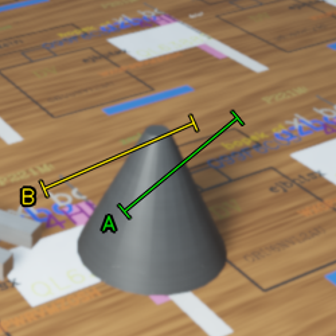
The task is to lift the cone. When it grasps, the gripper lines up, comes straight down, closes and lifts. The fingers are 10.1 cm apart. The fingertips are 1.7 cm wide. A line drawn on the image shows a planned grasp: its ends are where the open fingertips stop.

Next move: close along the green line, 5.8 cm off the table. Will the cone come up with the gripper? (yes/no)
no
